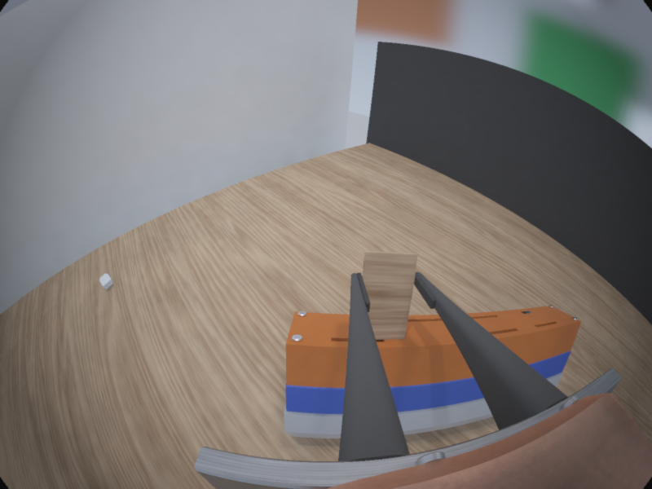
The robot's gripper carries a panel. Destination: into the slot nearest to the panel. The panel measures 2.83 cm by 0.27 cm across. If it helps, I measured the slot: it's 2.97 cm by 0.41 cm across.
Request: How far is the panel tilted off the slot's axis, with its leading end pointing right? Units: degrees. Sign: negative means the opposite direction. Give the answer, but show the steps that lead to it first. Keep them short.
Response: Leading end at [380, 338]
50 mm back along its center line: [391, 253]
If it were straight, that would be at [391, 253]
The difference has a component of 0.0 px left
At about 1.91 px/mm, that's 0.0 / 1.91 = 0.0 mm
Its rear end leans asin(0.0 / 50) = 0° that way
Answer: 0

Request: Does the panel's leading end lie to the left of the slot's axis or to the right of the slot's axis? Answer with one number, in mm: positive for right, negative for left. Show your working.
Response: Leading end at [380, 338], slot at [358, 339]
Gap along the axis ≈ 0.2 mm
Pushed straight in, it lands at [380, 338]
Its miss has a component of 21.8 px right
Scale that way ≈ 1.75 px/mm
Offset = 21.8 / 1.75 = 12.5 mm
Answer: 12.5

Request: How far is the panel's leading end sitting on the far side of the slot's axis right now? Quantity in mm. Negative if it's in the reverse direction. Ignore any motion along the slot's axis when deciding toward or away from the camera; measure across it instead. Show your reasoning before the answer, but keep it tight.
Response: Leading end at [380, 338], slot at [358, 339]
Gap along the axis ≈ 0.2 mm
Pushed straight in, it lands at [380, 338]
Its miss has a component of 3.3 px to the far side
Scale that way ≈ 0.85 px/mm
Offset = 3.3 / 0.85 = 3.9 mm
Answer: 3.9

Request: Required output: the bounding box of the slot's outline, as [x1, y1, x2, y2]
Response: [331, 336, 384, 341]

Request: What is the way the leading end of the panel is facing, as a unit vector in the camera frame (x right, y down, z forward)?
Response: [-0.06, 0.99, 0.15]
